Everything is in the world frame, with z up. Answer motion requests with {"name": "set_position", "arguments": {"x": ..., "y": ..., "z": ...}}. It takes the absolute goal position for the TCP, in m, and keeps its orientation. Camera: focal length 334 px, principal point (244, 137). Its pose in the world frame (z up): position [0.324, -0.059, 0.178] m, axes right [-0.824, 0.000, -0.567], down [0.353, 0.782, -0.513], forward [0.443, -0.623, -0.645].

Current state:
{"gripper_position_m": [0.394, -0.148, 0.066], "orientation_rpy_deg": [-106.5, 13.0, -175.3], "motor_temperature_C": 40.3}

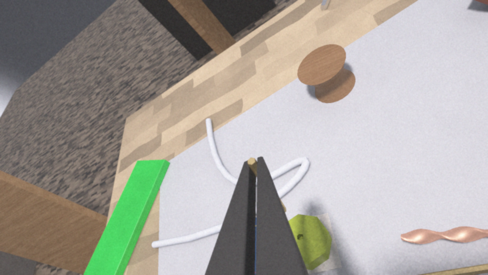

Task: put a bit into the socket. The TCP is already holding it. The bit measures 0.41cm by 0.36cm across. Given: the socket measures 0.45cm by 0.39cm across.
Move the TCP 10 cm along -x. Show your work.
Now at [0.394, -0.148, 0.066]
Move by [-0.100, 0.000, 0.000]
x: 0.394 - 0.100 = 0.294
y: -0.148 + 0.000 = -0.148
z: 0.066 + 0.000 = 0.066
=> {"name": "set_position", "arguments": {"x": 0.294, "y": -0.148, "z": 0.066}}
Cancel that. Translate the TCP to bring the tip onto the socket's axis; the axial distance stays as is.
{"name": "set_position", "arguments": {"x": 0.394, "y": -0.148, "z": 0.066}}
